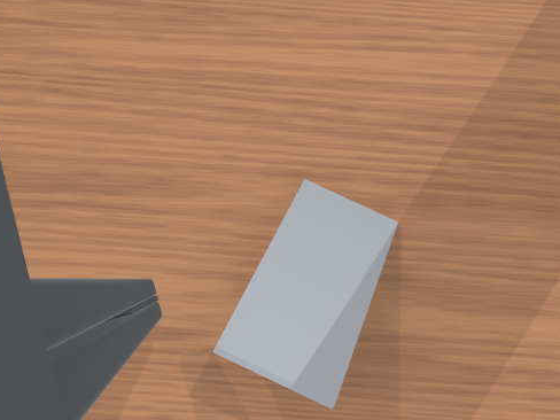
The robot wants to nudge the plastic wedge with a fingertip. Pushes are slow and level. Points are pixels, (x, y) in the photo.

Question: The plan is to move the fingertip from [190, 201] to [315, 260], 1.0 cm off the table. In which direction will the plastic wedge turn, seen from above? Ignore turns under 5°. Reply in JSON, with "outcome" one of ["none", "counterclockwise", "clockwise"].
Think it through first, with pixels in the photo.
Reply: In the photo, it goes mostly right.
The center of mass is at [307, 298].
The push's line passes above the center of mass.
Pushing right, above the center of mass, turns it clockwise.
Answer: {"outcome": "clockwise"}
